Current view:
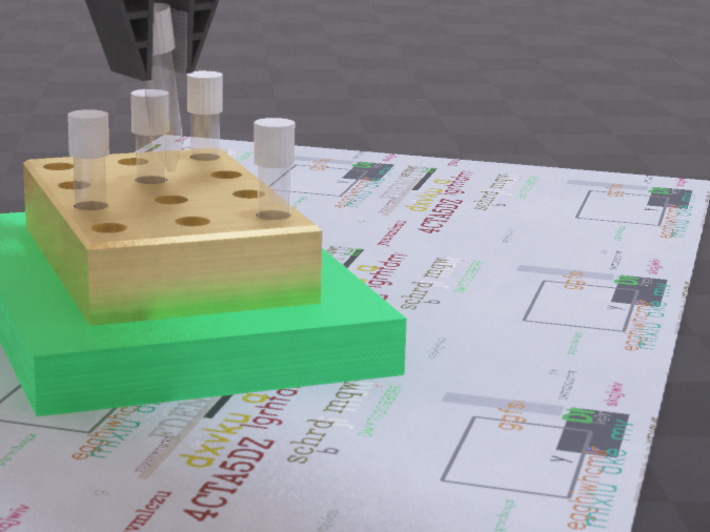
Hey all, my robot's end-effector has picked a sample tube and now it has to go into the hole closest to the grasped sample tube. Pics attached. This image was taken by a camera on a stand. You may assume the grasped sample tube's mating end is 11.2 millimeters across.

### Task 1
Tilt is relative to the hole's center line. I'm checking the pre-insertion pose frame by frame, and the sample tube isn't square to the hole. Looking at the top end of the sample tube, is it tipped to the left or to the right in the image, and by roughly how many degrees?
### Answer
To the left, about 7°

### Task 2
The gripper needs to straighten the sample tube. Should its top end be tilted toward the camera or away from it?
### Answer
away

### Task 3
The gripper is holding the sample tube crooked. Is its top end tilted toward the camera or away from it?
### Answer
toward

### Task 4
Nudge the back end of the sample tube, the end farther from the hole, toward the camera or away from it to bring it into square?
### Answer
Away from it
